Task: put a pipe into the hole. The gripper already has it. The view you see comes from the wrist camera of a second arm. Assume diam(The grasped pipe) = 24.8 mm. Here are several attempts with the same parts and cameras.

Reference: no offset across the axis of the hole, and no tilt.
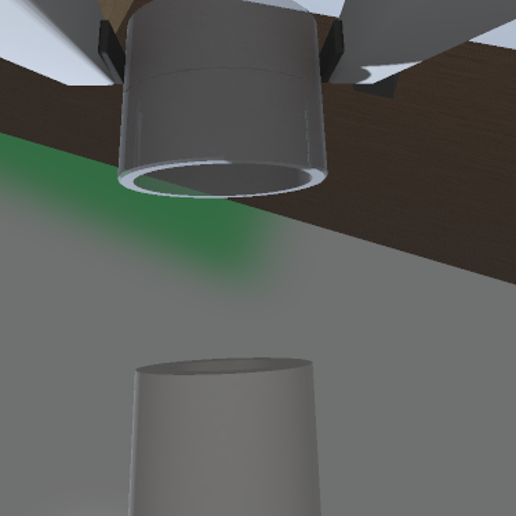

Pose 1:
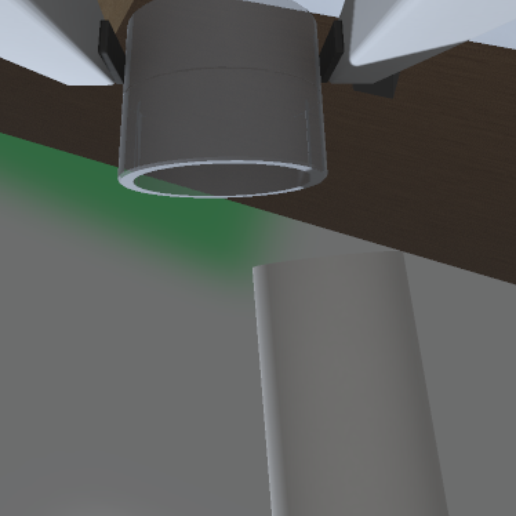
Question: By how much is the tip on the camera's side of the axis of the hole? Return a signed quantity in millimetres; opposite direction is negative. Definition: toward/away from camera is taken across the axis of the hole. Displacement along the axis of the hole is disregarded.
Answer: -10.0

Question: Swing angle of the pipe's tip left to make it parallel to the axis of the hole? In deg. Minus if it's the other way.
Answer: -3

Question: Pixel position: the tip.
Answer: (327, 260)

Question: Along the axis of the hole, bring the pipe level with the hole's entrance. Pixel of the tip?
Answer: (322, 188)

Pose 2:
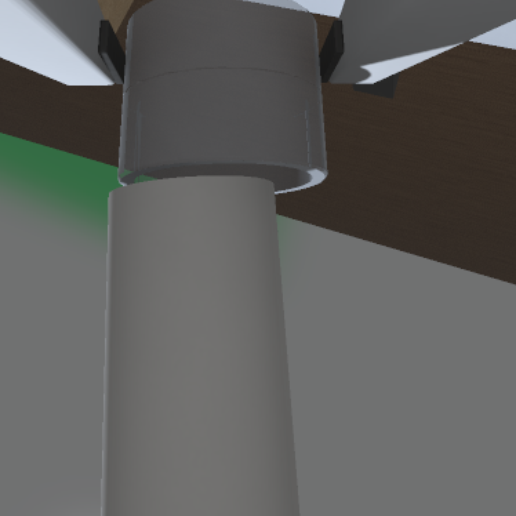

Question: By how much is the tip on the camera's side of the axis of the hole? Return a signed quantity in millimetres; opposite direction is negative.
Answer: 2.7

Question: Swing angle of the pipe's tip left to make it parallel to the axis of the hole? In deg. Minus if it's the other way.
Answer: -2

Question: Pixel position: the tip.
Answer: (192, 190)

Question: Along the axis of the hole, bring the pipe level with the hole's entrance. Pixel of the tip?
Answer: (192, 179)

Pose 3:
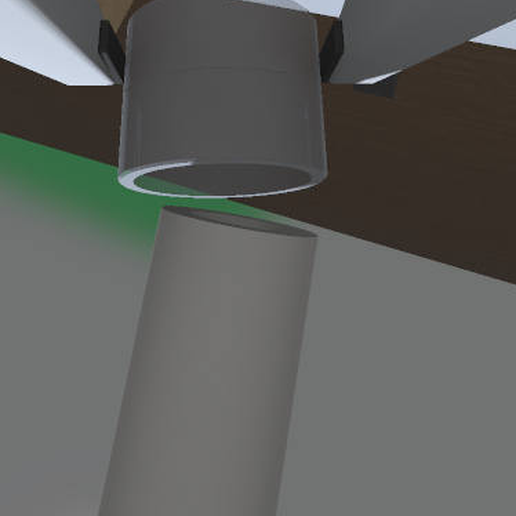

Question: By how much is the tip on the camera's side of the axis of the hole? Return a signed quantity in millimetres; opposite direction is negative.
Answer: -1.6

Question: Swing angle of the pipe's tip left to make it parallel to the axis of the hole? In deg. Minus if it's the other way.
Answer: 11

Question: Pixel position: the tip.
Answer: (239, 220)

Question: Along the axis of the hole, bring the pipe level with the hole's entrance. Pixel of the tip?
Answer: (239, 183)
